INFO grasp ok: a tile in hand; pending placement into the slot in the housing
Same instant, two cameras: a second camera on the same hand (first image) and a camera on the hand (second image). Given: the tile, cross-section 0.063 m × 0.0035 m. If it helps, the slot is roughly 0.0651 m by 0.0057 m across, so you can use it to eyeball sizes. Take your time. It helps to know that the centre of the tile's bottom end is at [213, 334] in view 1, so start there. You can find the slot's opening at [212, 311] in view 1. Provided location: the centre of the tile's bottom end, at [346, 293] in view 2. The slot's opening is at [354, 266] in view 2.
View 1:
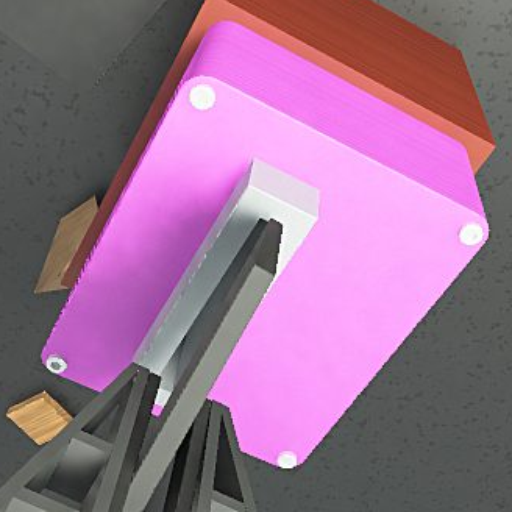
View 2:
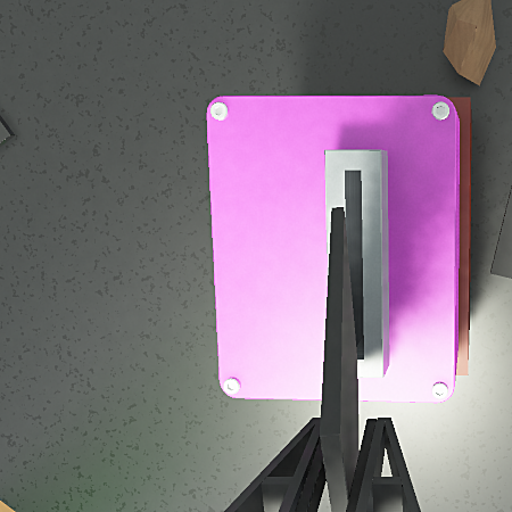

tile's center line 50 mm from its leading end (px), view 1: [183, 400]
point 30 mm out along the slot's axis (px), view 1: [192, 398]
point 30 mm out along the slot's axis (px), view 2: [332, 284]
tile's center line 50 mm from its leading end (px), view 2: [344, 423]
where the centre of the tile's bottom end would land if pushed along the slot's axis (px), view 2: [355, 283]
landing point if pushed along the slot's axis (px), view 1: [221, 295]
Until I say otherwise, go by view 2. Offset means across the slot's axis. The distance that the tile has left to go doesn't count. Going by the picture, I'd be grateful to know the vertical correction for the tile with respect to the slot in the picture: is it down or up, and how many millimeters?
Up, 5.9 mm
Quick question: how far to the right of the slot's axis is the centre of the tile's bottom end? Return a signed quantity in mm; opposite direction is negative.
+0.3
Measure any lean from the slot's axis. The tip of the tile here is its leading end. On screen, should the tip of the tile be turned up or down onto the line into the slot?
down
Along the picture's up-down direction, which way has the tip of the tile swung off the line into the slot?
Upward
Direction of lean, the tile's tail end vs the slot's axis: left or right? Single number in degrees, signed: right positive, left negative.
+11
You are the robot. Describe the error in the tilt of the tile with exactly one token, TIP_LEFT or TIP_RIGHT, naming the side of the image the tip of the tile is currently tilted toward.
TIP_LEFT
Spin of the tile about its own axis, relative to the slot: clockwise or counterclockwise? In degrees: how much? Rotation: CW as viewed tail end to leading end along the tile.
0 deg
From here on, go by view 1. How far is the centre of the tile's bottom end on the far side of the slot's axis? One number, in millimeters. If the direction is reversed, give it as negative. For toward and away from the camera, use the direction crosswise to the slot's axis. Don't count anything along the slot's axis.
-5.7
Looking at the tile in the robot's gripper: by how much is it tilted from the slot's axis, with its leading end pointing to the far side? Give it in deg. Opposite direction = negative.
+29
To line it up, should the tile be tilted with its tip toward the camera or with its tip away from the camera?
Tilt it 29° with its tip toward the camera.
